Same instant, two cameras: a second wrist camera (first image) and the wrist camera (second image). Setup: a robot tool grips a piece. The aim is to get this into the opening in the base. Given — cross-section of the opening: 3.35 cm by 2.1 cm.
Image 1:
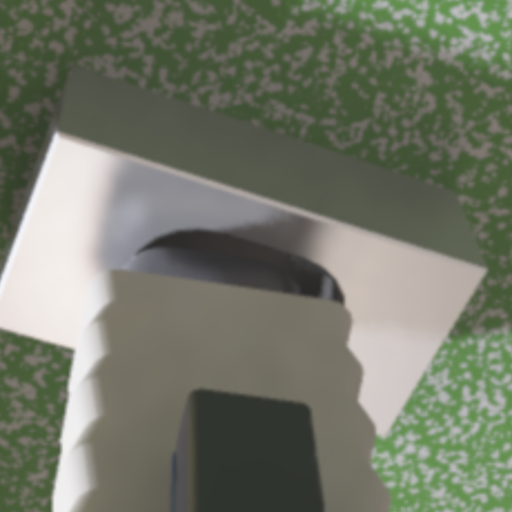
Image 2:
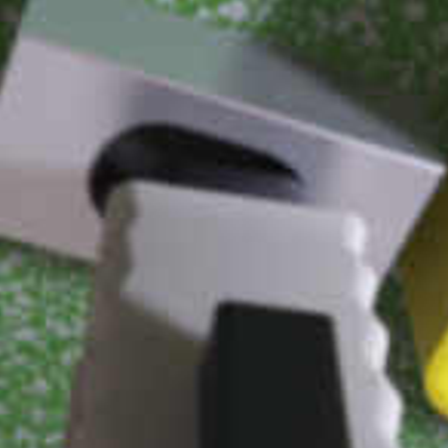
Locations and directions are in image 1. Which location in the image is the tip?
(207, 295)

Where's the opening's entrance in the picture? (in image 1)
(234, 301)

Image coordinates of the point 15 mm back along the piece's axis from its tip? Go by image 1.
(209, 362)

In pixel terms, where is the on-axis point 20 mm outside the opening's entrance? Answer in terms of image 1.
(240, 393)

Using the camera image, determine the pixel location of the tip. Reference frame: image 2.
(224, 208)

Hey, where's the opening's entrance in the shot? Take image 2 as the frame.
(197, 195)

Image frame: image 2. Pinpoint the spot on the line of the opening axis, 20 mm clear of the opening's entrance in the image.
(195, 283)

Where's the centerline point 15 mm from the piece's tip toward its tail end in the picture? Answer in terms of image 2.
(225, 273)

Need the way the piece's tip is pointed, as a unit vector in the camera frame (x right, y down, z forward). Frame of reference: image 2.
[-0.02, -0.44, 0.90]

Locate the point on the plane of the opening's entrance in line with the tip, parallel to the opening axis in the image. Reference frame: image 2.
(224, 204)

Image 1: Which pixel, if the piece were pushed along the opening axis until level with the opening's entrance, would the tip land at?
(207, 292)

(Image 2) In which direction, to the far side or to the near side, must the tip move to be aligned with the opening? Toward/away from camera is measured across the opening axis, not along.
near side

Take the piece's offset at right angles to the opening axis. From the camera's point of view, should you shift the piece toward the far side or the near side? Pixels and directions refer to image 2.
The near side

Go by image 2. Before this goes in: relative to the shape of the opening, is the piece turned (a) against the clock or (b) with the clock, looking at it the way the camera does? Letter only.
a

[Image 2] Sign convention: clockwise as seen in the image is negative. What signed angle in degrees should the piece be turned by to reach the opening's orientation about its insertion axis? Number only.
-10

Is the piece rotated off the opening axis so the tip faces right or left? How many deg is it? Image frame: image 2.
0 deg

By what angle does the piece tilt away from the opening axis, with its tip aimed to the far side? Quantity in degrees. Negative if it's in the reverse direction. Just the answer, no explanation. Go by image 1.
0

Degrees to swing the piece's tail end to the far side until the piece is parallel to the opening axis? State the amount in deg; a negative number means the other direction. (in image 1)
0

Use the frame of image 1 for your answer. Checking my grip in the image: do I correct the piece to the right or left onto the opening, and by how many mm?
Right, 4 mm

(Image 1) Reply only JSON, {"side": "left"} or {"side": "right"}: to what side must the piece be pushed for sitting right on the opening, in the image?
{"side": "right"}
